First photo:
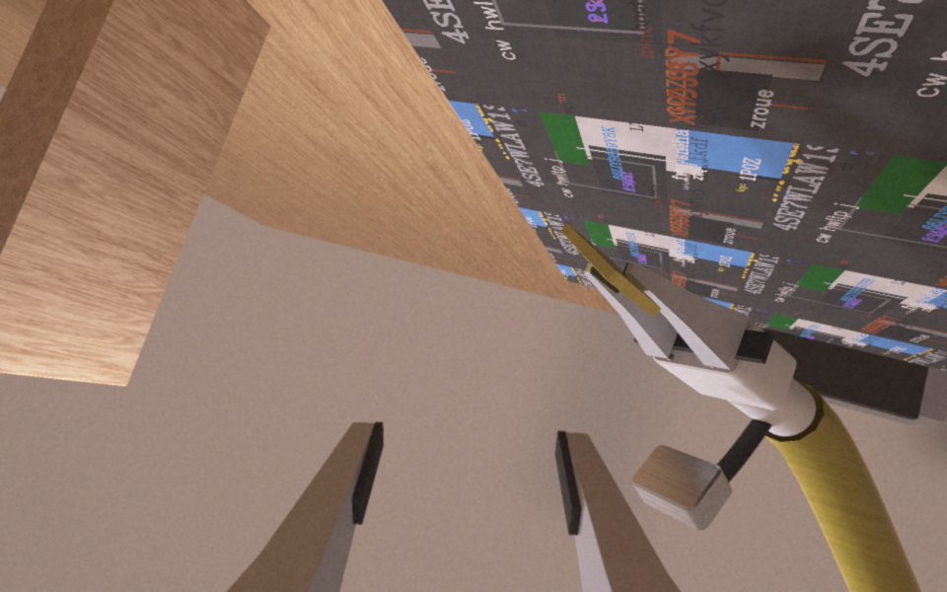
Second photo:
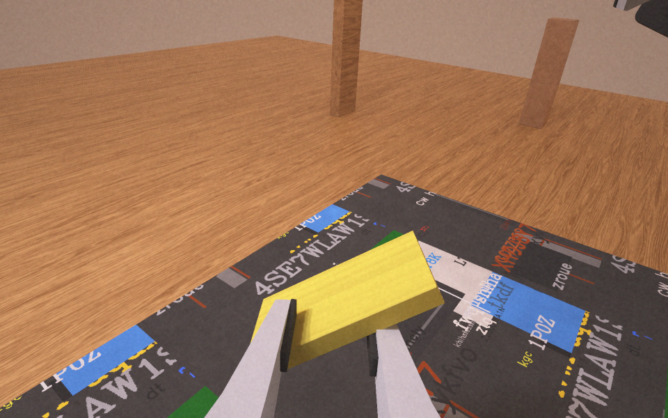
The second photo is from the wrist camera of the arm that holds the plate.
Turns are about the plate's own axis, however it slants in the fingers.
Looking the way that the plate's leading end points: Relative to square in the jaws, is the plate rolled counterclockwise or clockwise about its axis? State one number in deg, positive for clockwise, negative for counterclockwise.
-30.0

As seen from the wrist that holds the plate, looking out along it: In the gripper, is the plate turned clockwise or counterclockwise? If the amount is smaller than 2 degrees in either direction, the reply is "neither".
Counterclockwise

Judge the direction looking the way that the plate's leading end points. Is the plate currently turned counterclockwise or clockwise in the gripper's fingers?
Counterclockwise

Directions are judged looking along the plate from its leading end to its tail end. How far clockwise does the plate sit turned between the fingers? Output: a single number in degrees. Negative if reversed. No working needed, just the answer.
30.0
